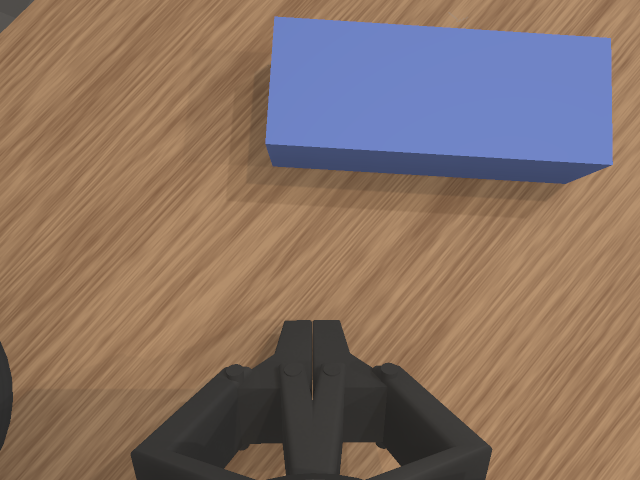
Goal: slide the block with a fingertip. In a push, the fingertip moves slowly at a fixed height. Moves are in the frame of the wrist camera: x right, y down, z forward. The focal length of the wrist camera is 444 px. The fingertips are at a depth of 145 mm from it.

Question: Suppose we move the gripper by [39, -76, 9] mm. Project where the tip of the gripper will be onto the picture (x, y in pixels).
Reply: [426, 121]

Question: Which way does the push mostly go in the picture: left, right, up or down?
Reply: up

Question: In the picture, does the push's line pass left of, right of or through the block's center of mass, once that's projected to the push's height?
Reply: Through it

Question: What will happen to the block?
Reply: It slides along with almost no turn.

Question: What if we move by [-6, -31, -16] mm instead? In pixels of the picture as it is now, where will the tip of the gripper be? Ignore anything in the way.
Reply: [290, 250]

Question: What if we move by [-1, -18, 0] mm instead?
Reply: [308, 290]
